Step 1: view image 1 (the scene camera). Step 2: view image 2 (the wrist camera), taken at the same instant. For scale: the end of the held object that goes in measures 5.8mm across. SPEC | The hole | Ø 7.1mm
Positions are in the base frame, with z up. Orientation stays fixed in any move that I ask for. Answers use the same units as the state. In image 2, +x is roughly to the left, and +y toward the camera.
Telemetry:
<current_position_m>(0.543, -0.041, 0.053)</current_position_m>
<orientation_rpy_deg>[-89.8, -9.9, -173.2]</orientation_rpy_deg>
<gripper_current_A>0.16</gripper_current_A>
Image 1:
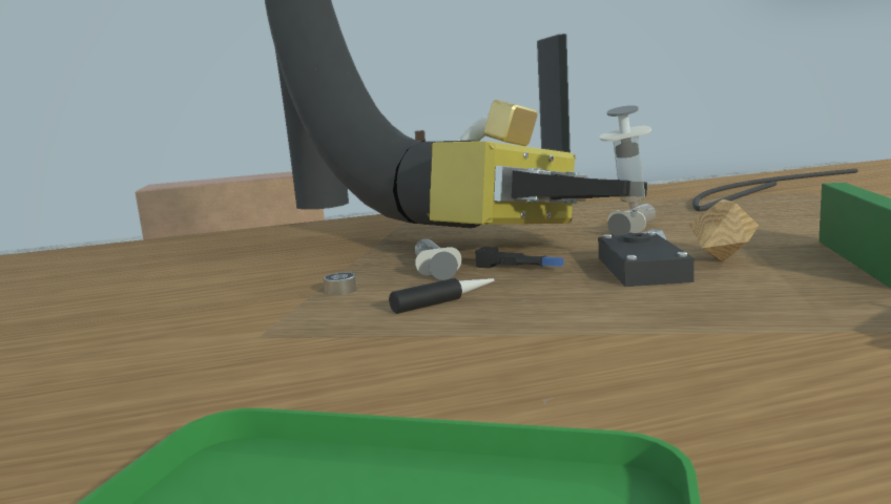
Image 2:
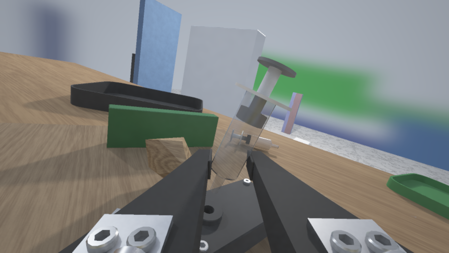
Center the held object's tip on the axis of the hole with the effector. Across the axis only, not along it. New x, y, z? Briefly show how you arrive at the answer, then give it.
Now at (0.543, -0.041, 0.053)
Move by (0.001, -0.001, 0.000)
x: 0.543 + 0.001 = 0.544
y: -0.041 - 0.001 = -0.042
z: 0.053 + 0.000 = 0.053
Answer: (0.544, -0.042, 0.053)
